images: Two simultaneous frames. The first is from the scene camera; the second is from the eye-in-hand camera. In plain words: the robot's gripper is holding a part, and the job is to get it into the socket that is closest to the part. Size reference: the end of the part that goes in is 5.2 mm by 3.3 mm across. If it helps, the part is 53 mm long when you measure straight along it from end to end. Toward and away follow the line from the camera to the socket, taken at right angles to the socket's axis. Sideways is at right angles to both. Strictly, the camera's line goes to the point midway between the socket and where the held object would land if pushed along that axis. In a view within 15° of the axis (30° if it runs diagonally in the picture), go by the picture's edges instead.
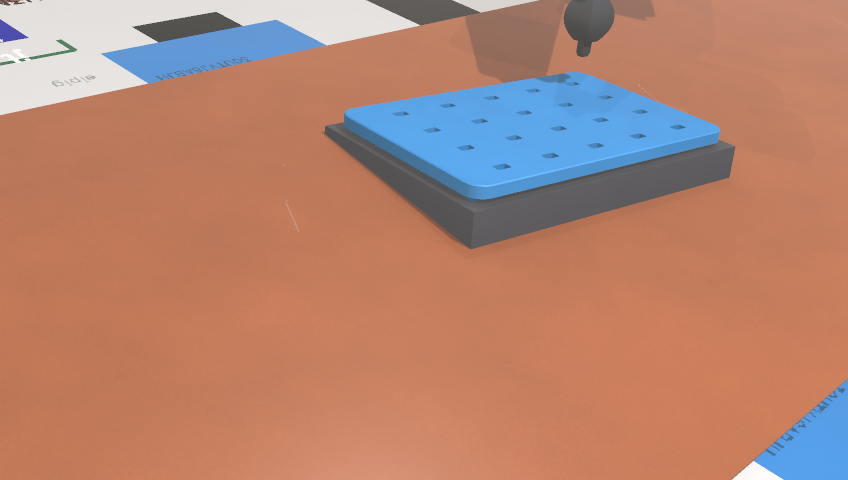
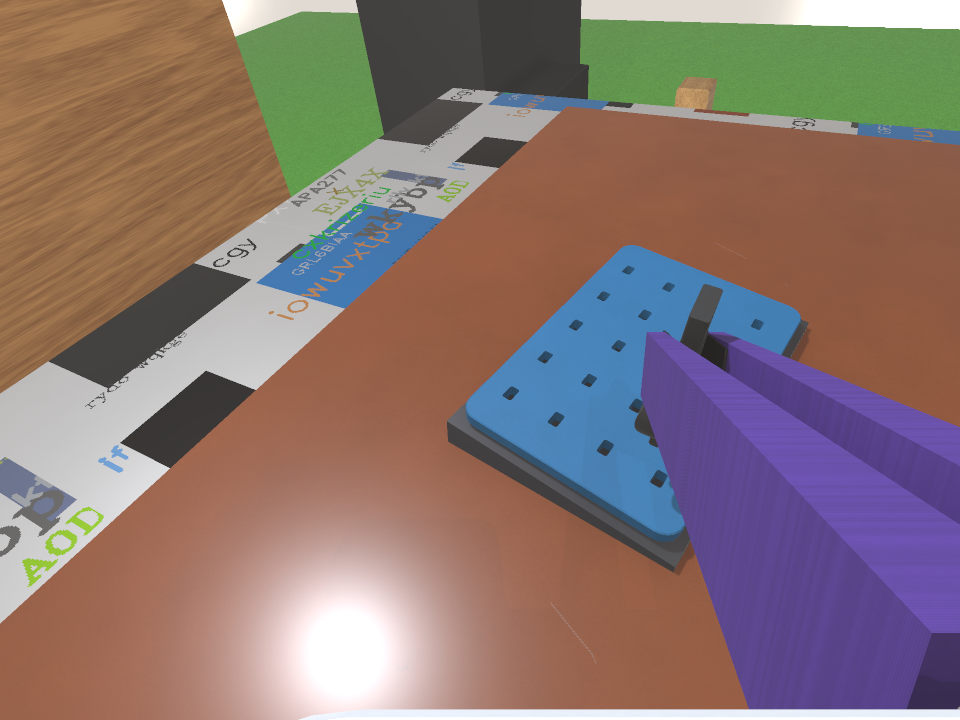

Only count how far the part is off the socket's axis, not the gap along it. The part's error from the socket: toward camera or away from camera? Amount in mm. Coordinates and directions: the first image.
Toward camera, 4.7 mm.

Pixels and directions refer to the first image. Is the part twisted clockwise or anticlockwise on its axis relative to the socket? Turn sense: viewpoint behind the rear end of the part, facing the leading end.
anticlockwise

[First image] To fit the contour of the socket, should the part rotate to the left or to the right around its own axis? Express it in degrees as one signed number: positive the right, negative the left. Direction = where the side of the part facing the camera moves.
-8

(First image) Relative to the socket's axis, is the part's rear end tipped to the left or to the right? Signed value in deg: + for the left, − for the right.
-1

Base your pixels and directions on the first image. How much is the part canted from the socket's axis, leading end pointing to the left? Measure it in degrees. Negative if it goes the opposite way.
1

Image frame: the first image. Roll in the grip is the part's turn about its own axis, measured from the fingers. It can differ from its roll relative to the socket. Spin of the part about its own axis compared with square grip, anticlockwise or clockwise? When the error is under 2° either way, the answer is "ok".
clockwise

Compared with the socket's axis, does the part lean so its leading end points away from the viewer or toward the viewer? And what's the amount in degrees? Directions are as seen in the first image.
2° toward
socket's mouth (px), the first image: (572, 83)
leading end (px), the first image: (582, 55)
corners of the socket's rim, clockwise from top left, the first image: (564, 83), (574, 81), (580, 84), (570, 86)
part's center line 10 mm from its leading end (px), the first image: (586, 29)
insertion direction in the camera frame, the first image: [-0.08, 0.90, 0.43]
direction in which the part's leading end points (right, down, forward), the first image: [-0.11, 0.91, 0.41]
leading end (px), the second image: (655, 441)
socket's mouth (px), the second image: (659, 478)
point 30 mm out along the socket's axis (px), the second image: (685, 416)
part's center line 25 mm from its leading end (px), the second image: (676, 385)
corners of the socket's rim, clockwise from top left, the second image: (657, 469), (668, 475), (660, 488), (649, 482)
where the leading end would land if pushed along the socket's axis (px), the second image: (646, 465)
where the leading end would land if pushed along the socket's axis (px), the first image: (577, 88)
